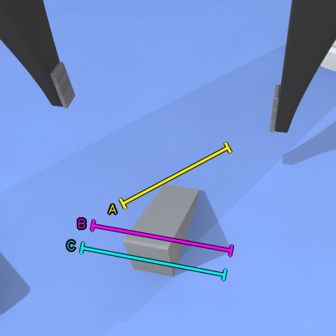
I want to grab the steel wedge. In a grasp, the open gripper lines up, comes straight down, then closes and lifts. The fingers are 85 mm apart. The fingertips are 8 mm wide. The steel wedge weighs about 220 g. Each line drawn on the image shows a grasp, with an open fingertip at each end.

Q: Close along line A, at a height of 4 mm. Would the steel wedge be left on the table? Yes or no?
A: Yes
